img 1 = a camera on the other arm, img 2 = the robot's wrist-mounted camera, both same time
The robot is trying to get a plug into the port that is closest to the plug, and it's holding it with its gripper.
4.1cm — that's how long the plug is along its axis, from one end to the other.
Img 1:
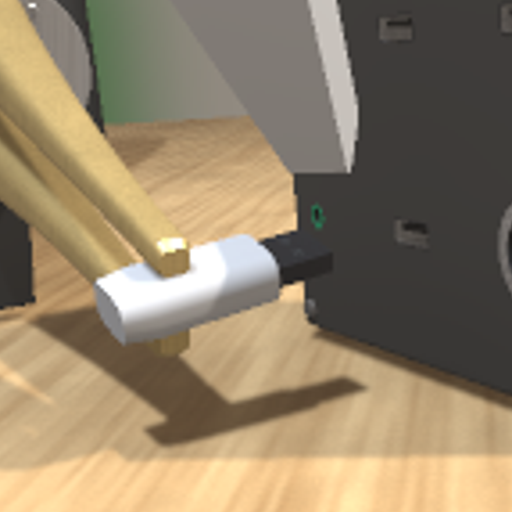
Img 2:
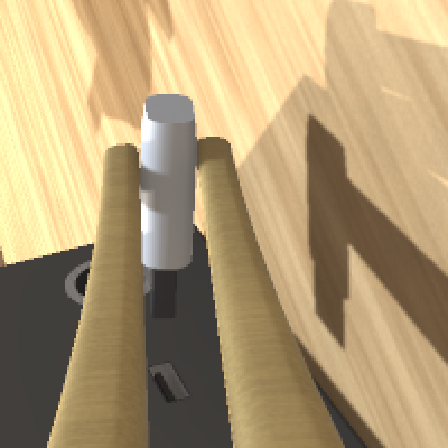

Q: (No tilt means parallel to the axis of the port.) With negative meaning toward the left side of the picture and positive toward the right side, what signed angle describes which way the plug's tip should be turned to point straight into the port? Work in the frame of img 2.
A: +6°
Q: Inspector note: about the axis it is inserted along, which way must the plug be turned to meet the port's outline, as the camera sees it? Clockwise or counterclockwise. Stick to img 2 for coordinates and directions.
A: counterclockwise
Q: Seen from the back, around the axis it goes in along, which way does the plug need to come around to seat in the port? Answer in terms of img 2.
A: Counterclockwise
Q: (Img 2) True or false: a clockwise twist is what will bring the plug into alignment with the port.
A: False
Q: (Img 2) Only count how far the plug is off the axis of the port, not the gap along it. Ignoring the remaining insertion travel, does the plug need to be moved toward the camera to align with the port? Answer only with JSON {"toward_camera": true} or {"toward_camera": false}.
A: {"toward_camera": false}
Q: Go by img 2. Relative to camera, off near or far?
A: Near
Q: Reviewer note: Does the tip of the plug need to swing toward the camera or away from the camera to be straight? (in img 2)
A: The tip needs to swing 2° away from the camera.
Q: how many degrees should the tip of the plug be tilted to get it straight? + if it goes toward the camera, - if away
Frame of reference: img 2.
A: -2°
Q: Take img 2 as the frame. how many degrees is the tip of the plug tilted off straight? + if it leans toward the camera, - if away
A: +2°
